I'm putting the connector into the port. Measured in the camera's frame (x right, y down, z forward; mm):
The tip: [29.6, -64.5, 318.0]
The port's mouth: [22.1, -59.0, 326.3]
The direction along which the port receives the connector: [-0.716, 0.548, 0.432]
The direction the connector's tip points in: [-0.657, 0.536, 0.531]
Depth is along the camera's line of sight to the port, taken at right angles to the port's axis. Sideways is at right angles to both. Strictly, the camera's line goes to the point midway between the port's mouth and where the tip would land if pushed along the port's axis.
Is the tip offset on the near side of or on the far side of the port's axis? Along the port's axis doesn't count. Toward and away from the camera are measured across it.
near side
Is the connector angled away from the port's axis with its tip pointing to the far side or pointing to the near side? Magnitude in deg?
far side, 6°
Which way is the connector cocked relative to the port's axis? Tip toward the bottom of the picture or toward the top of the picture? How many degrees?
down, 2°
